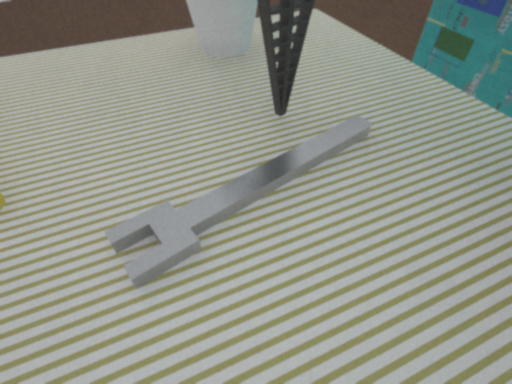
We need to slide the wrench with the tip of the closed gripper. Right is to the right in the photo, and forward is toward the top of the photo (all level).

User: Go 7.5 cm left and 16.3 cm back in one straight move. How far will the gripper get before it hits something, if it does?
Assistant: About 9.6 cm
